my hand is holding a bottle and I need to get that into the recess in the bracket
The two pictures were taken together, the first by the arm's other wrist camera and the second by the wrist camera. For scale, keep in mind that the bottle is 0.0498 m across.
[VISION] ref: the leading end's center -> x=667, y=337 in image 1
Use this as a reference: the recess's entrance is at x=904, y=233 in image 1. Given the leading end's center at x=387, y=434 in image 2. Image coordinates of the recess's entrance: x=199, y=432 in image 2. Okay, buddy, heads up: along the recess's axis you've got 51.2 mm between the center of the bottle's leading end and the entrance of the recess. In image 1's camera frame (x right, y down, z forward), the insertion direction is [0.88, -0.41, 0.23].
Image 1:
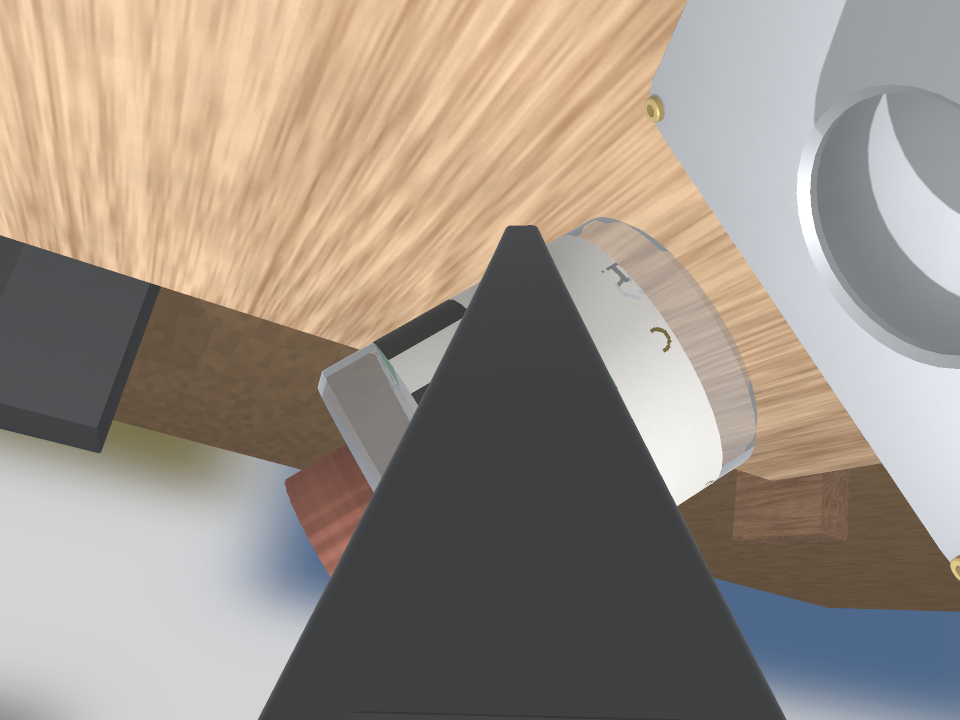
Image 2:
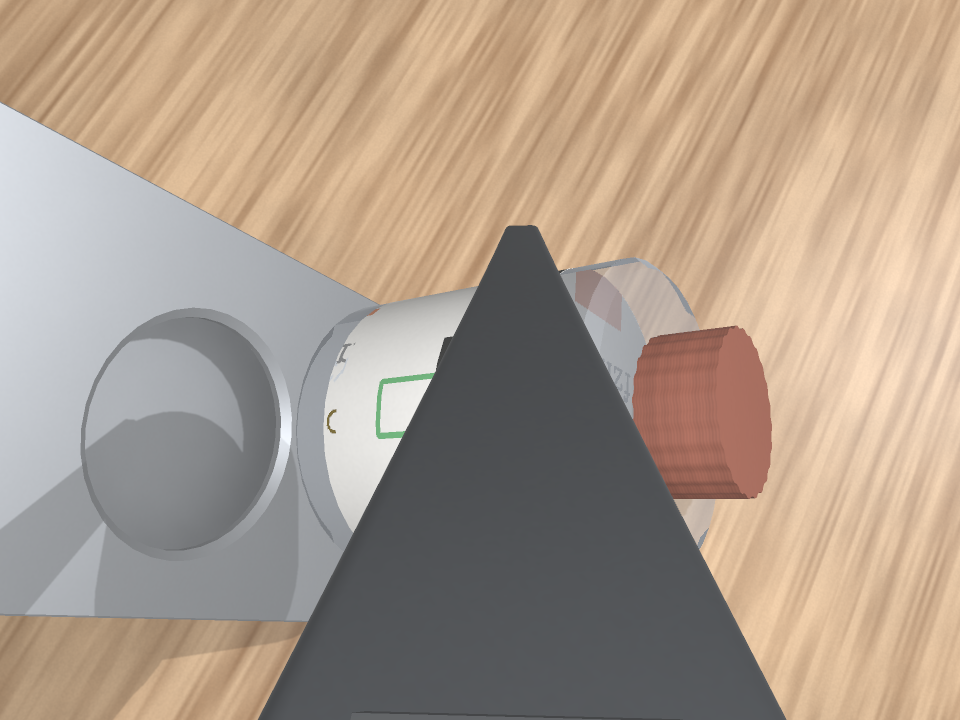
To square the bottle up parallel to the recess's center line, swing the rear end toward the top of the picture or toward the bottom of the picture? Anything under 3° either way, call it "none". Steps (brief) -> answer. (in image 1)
Leading end at x=667, y=337
50 mm back along its center line: x=424, y=484
If it were straight, that would be at x=413, y=461
The difference has a component of 25.1 px toward the bottom of the picture
At about 6.08 px/mm, that's 25.1 / 6.08 = 4.1 mm
Its rear end leans asin(4.1 / 50) = 5° that way, so its leading end points toward the top of the picture
Answer: up
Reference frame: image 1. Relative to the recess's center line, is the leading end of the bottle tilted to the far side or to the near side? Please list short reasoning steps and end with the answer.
If it were straight, the bottle would be seen about 64° from end-on
It's seen about 69° from end-on
Its rear end leans 69 - 64 = 5° to the far side, so its leading end points to the near side
Answer: near side
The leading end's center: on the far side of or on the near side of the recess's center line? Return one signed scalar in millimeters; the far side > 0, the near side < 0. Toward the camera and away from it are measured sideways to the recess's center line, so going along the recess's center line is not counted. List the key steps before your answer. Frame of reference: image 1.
Image 1: leading end at x=667, y=337, recess at x=904, y=233
Image 2: leading end at x=387, y=434, recess at x=199, y=432
Let g be the gap along the axis, d the offset away from image 1's camera, and s the offset downward in image 1
s ≈ -2.0 mm
In image 1 it looks 40.4 mm out along the axis: 0.75 g + 0.66 d + 0.01 s = 40.4
In image 2 it looks -2.3 mm across the axis (down is positive): -0.95 d - 0.31 s = -2.3
Solving: g = 51.2 mm, d = 3.1 mm
Answer: 3.1
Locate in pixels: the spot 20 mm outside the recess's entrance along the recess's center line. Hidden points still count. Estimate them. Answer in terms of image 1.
x=821, y=274
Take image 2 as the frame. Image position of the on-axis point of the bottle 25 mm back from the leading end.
x=494, y=427
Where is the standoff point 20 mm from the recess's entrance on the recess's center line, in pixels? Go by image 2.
x=262, y=437
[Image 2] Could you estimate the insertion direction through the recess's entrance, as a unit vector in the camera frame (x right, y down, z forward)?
[-0.84, 0.01, 0.54]
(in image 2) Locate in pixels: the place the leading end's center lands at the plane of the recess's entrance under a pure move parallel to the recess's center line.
x=211, y=423
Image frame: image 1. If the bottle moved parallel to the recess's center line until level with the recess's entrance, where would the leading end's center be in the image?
x=888, y=229
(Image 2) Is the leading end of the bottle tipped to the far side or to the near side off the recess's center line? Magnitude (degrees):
3° to the far side
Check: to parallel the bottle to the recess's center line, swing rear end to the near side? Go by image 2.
no
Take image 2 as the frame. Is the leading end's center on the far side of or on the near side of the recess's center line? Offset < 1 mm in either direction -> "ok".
far side
